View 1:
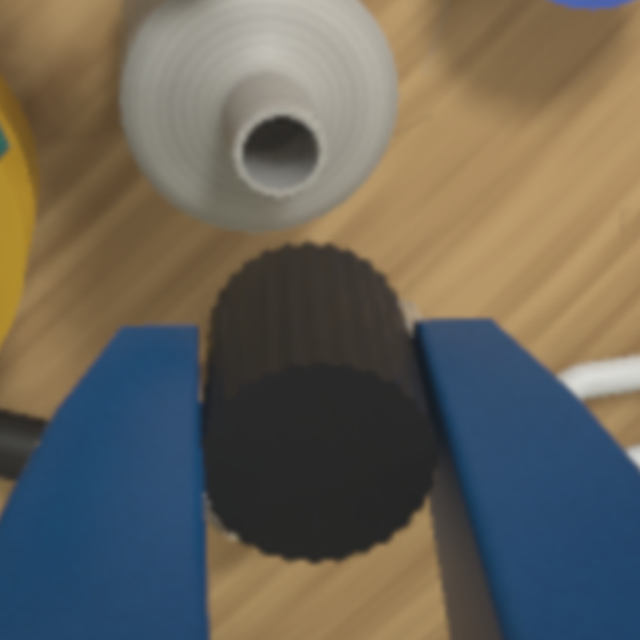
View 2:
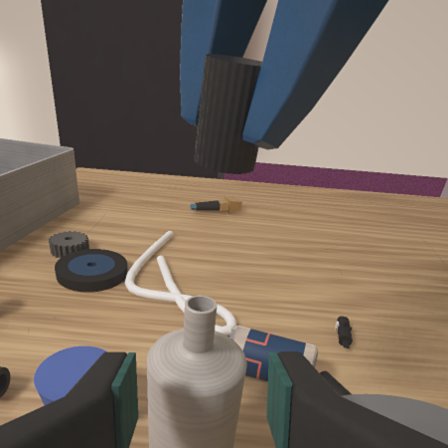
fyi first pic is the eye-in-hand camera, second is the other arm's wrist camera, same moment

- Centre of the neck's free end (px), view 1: (280, 153)
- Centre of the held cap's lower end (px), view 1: (306, 331)
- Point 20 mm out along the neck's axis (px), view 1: (303, 210)
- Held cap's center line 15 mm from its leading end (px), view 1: (313, 414)
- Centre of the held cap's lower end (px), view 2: (224, 163)
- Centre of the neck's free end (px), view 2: (201, 303)
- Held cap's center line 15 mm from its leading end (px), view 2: (234, 98)
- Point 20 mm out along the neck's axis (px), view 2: (204, 246)
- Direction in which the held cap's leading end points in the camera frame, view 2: [-0.13, 0.80, 0.59]
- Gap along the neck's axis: 44.1 mm
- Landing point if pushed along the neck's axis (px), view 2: (211, 304)
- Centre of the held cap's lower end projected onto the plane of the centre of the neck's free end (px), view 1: (257, 174)
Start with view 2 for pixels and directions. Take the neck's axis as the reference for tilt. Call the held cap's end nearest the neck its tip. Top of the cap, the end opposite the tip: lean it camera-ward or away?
Away
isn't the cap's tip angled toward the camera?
no
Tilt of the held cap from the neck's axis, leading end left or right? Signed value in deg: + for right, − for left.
-3.8
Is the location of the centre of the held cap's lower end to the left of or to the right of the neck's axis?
Right
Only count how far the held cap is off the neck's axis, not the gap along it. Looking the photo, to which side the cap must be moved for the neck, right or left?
Left
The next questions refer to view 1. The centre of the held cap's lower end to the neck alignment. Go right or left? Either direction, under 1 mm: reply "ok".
Right
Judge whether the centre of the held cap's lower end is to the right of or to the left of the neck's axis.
Left
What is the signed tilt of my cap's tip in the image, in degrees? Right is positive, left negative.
5.0°
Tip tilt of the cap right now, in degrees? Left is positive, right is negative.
-5.0°
